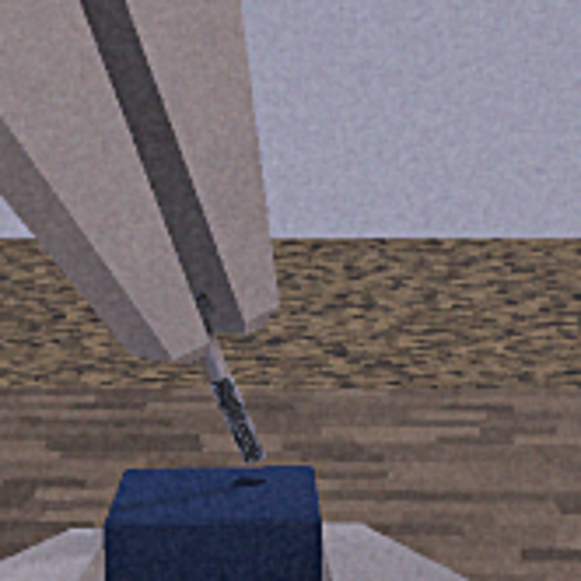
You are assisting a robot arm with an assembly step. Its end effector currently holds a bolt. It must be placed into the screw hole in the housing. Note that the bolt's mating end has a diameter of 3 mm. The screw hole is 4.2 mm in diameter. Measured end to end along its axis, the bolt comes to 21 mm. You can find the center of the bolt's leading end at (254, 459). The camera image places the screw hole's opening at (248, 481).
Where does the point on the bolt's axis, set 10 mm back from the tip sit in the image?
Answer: (222, 385)
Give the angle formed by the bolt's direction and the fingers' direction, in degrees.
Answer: 0
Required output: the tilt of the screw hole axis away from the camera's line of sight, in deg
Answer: 75
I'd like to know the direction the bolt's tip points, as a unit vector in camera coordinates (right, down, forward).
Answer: [0.38, 0.88, 0.28]
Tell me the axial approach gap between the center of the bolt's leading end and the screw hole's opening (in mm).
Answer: 3.0
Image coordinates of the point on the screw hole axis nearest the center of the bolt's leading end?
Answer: (247, 458)
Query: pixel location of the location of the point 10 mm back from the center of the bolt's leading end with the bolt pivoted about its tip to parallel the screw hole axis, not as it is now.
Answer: (252, 378)
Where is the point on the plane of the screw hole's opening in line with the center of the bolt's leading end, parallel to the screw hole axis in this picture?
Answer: (255, 483)
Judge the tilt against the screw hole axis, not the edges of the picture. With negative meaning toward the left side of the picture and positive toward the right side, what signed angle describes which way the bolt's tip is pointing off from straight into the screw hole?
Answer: +21°
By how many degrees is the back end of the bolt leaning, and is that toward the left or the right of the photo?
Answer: 21°, toward the left.
